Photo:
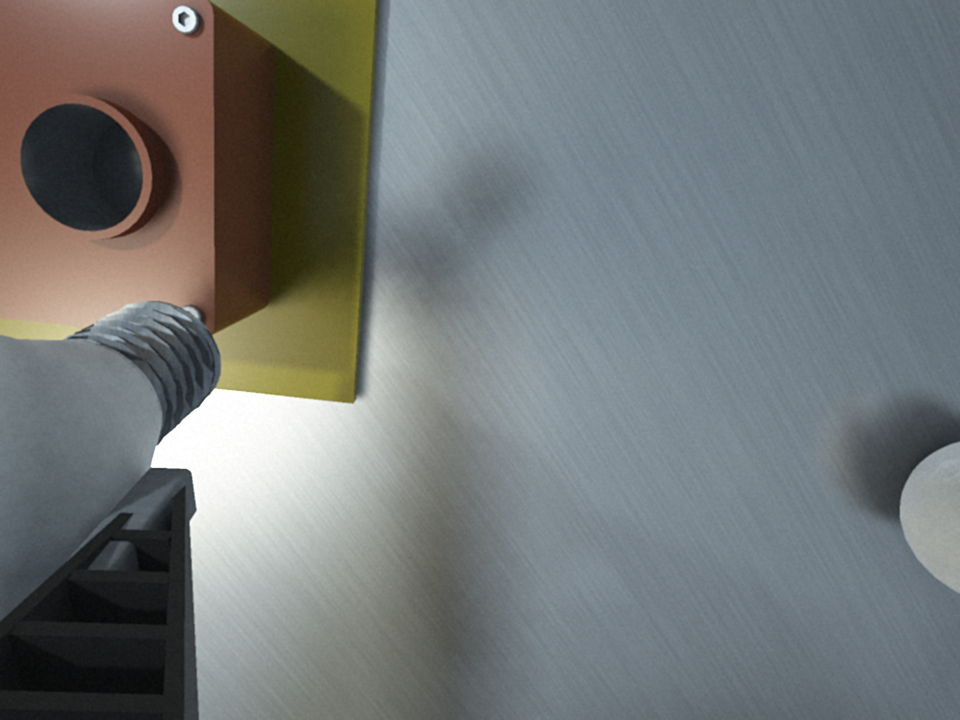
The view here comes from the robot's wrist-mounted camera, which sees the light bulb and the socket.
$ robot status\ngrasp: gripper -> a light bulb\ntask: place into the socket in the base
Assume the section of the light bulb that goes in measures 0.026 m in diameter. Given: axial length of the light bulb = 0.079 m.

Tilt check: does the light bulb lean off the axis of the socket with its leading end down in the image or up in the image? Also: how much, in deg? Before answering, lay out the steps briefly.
Leading end at (166, 355)
30 mm back along its center line: (74, 418)
If it were straight, that would be at (79, 398)
The difference has a component of 19.6 px down in the image
At about 5.76 px/mm, that's 19.6 / 5.76 = 3.4 mm
Its rear end leans asin(3.4 / 30) = 7° that way, so its leading end points up in the image
So: Up, 7 deg

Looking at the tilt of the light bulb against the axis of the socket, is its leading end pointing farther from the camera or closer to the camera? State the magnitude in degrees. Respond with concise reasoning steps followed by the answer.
Leading end at (166, 355)
30 mm back along its center line: (74, 418)
If it were straight, that would be at (79, 398)
The difference has a component of 12.8 px farther from the camera
At about 5.56 px/mm, that's 12.8 / 5.56 = 2.3 mm
Its rear end leans asin(2.3 / 30) = 4° that way, so its leading end points closer to the camera
So: Closer, 4 deg

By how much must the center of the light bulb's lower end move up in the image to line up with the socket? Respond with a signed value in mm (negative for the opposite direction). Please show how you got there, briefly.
Leading end at (166, 355), socket at (81, 168)
Gap along the axis ≈ 10.8 mm
Pushed straight in, it lands at (189, 343)
Its miss has a component of 193.0 px down in the image
Scale that way ≈ 4.61 px/mm
Offset = 193.0 / 4.61 = 41.9 mm
So: 41.9

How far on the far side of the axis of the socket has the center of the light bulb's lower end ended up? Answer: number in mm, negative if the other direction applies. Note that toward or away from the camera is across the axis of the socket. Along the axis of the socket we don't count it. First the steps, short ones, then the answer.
Leading end at (166, 355), socket at (81, 168)
Gap along the axis ≈ 10.8 mm
Pushed straight in, it lands at (189, 343)
Its miss has a component of 50.2 px closer to the camera
Scale that way ≈ 4.28 px/mm
Offset = 50.2 / 4.28 = 11.7 mm
So: -11.7

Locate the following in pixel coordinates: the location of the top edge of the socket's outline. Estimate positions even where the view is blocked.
(60, 104)

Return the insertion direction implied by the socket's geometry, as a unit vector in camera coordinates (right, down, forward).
[0.02, -0.25, 0.97]
